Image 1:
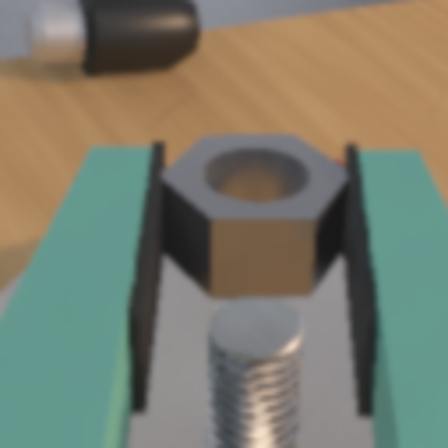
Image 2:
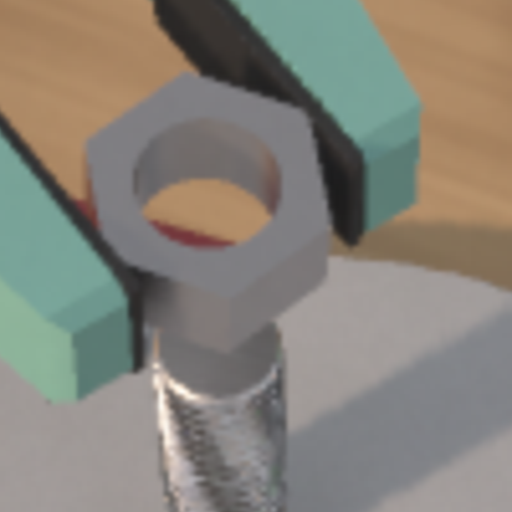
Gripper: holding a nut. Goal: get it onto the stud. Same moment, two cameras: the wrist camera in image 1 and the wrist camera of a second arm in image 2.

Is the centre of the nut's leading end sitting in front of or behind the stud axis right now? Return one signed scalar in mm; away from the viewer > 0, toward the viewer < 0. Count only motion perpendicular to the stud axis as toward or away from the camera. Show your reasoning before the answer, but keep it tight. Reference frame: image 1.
Image 1: leading end at (253, 251), stud at (256, 324)
Image 2: leading end at (205, 242), stud at (218, 346)
Let g be the gap along the axis, d the offset away from image 1's camera, and s the offset to the right in image 1
s ≈ -0.8 mm
In image 1 it looks 8.1 mm out along the axis: 0.75 g + 0.66 d = 8.1
In image 2 it looks 9.0 mm out along the axis: 0.52 g - 0.73 d - 0.44 s = 9.0
Solving: g = 13.0 mm, d = -2.6 mm
Final answer: -2.6
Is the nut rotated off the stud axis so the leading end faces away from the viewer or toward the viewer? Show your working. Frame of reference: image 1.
If it were straight, the nut would be seen about 52° from end-on
It's seen about 57° from end-on
Its back end leans 57 - 52 = 5° away from the viewer, so its leading end points toward the viewer
Final answer: toward
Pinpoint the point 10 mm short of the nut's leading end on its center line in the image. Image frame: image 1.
(256, 175)
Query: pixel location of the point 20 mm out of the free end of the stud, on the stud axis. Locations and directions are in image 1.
(262, 188)
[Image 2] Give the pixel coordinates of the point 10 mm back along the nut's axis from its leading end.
(207, 184)
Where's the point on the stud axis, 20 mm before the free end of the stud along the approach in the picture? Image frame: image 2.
(211, 222)
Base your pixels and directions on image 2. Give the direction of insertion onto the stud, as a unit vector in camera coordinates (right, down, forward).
[-0.03, 0.44, 0.90]
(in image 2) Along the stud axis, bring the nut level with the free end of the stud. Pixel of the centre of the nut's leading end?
(209, 321)
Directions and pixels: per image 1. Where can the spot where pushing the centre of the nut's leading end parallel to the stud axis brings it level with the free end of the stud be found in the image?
(249, 338)
